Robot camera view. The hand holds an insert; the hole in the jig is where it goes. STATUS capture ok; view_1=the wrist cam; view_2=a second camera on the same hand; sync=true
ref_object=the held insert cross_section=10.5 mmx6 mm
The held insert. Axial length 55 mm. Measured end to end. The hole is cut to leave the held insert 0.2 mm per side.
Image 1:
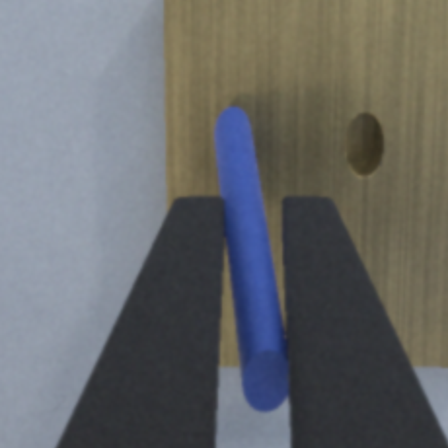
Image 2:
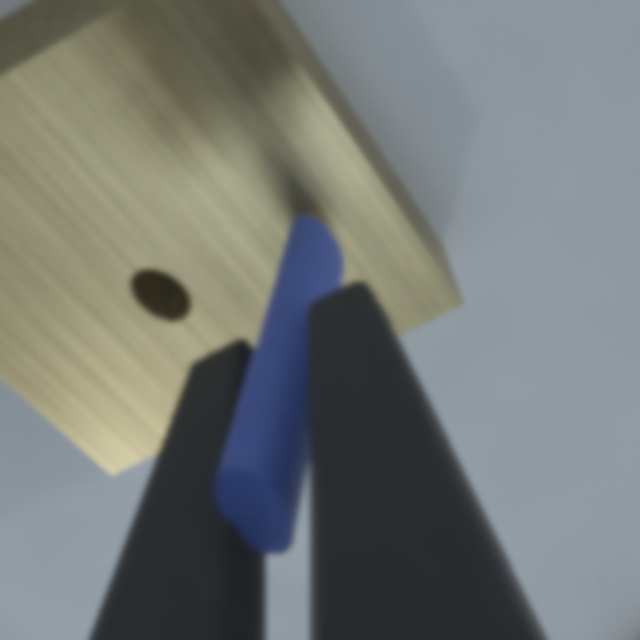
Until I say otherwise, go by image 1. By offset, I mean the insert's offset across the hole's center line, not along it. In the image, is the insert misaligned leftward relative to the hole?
Yes
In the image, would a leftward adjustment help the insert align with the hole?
No
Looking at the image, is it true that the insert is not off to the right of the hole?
Yes
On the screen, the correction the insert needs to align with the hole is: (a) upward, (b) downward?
(b) downward
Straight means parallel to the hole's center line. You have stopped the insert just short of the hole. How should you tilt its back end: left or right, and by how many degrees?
Left, 5°
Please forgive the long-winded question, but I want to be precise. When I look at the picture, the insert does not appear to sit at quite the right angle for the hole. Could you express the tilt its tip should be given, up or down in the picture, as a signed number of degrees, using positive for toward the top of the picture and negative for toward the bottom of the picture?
-21°
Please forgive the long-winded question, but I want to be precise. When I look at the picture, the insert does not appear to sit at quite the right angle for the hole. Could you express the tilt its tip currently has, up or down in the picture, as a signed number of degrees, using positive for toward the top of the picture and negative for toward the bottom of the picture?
+21°
